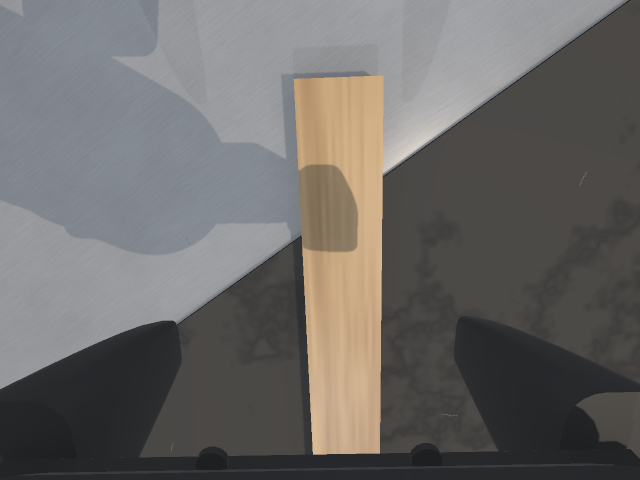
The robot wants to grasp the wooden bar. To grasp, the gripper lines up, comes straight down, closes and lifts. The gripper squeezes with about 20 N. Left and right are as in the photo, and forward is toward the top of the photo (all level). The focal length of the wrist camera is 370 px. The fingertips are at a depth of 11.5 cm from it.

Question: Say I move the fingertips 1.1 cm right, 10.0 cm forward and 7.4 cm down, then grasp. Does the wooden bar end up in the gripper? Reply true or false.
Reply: false
